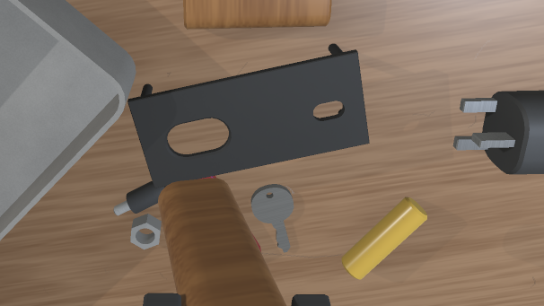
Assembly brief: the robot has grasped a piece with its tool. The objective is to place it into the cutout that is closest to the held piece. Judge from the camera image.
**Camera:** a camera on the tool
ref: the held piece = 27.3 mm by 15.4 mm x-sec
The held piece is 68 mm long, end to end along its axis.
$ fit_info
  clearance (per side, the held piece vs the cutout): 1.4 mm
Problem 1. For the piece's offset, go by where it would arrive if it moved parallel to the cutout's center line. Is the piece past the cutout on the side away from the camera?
No
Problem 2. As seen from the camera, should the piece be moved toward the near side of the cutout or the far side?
far
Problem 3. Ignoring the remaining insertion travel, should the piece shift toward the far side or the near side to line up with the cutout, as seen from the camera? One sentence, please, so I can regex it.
It should shift toward the far side.
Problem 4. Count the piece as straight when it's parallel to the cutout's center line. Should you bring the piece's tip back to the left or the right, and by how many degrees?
The right, 11°
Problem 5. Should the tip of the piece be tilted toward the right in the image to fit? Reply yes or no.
yes
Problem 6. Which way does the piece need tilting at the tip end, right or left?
Right
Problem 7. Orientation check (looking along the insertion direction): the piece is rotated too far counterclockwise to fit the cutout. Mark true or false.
False
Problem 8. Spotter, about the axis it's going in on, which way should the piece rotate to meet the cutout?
Counterclockwise
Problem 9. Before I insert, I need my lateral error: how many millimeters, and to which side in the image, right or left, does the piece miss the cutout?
1.1 mm, left
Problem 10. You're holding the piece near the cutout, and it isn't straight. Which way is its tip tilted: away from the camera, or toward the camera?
away
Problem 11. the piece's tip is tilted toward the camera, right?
no
